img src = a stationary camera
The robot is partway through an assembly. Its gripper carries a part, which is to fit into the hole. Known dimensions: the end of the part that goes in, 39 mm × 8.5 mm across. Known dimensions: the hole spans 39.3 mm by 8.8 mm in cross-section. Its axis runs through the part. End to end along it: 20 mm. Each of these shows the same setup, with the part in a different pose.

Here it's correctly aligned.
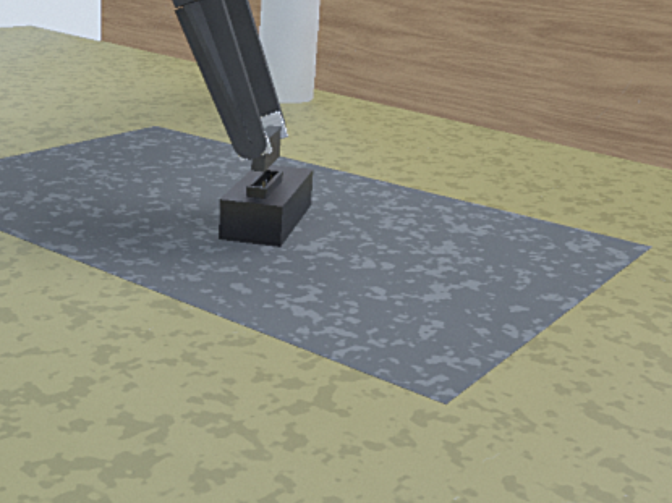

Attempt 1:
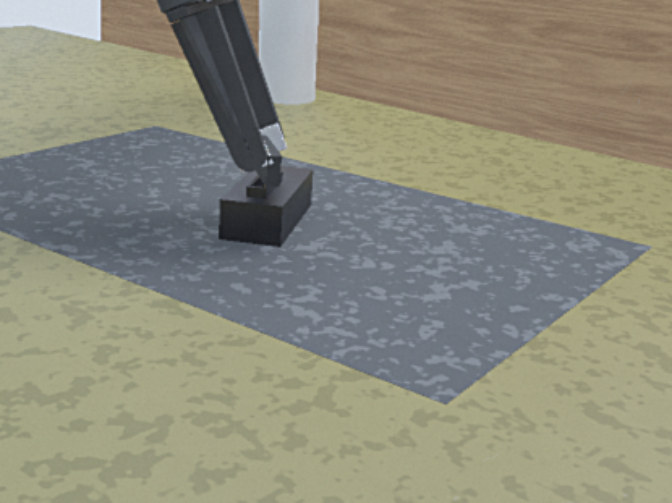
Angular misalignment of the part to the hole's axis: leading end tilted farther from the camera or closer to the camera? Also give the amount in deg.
farther, 4 degrees

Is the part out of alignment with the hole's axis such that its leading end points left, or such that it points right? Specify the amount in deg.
left, 1 degree

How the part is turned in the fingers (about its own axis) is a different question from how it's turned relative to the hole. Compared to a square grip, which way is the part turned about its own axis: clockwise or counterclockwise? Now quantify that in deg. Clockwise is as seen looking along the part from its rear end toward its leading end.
counterclockwise, 29 degrees

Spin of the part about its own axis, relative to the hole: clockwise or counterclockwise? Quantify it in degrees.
counterclockwise, 29 degrees

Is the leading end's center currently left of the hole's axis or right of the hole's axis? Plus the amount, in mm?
left, 0.2 mm

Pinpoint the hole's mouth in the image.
x=265, y=178

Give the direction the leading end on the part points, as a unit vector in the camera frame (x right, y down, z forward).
[-0.06, 0.95, 0.31]

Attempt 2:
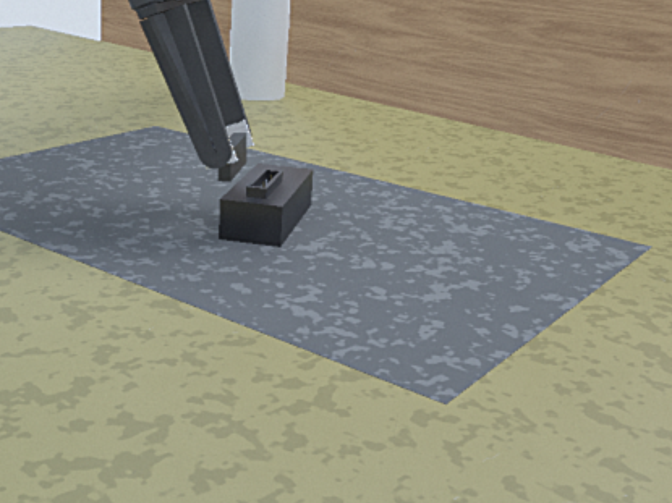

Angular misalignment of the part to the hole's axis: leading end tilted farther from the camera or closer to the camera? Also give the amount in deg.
farther, 3 degrees

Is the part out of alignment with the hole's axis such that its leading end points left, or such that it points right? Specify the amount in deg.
right, 3 degrees

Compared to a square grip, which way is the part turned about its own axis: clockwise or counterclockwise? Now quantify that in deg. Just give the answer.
0 degrees

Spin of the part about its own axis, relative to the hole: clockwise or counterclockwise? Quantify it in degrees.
counterclockwise, 1 degree

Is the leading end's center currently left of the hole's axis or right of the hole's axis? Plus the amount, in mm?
left, 20.8 mm

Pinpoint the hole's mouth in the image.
x=265, y=178

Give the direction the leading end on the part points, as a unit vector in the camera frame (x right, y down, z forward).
[0.01, 0.96, 0.29]

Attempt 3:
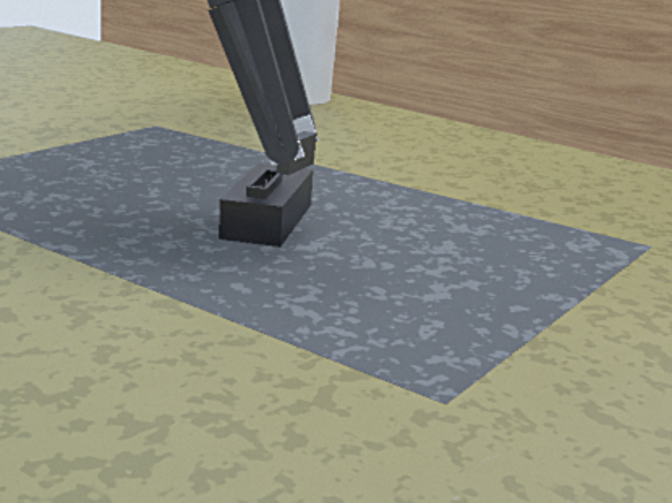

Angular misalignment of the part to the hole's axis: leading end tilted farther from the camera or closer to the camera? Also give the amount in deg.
closer, 2 degrees

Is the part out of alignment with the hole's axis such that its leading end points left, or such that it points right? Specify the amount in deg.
left, 3 degrees

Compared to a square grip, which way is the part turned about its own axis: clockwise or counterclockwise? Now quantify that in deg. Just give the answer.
clockwise, 11 degrees

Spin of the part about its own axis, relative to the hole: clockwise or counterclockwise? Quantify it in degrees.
clockwise, 11 degrees

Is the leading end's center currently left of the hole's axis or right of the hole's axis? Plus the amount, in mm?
right, 18.4 mm

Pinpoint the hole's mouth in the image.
x=265, y=178

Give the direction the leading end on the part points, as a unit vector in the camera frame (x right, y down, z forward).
[-0.09, 0.97, 0.21]

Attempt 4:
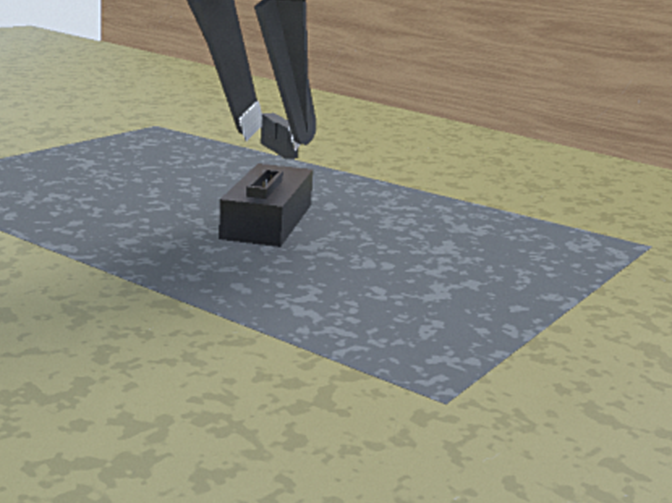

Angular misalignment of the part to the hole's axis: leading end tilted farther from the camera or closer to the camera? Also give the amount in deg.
0 degrees

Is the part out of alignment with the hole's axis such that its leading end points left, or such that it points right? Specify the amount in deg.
0 degrees

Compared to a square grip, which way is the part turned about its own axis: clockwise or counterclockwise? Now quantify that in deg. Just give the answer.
clockwise, 30 degrees

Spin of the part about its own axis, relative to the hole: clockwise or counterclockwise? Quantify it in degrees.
counterclockwise, 38 degrees

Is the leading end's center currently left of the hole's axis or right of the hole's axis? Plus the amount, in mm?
right, 7.6 mm

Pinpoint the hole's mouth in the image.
x=265, y=178

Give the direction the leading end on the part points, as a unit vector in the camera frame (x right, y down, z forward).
[-0.04, 0.97, 0.24]

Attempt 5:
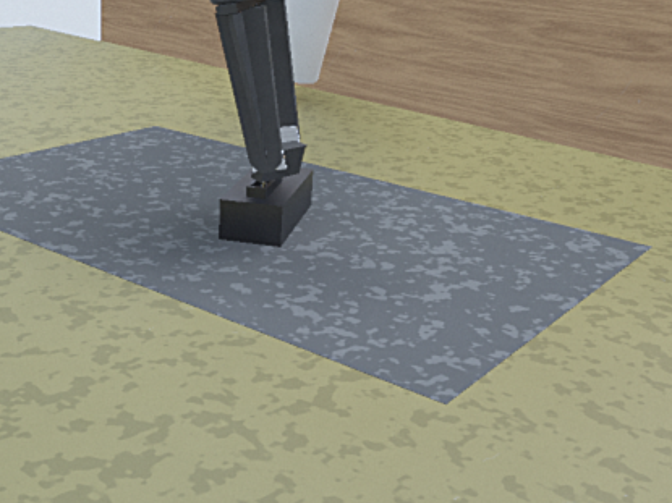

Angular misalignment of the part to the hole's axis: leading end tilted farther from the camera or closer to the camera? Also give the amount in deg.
farther, 5 degrees

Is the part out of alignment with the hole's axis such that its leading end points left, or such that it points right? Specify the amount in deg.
left, 10 degrees

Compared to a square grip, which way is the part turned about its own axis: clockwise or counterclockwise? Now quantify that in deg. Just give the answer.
clockwise, 24 degrees

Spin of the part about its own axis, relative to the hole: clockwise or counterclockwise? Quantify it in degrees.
clockwise, 25 degrees

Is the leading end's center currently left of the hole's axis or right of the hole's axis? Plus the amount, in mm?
right, 6.3 mm

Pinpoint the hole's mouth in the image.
x=265, y=178

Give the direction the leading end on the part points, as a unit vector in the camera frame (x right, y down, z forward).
[-0.22, 0.92, 0.32]
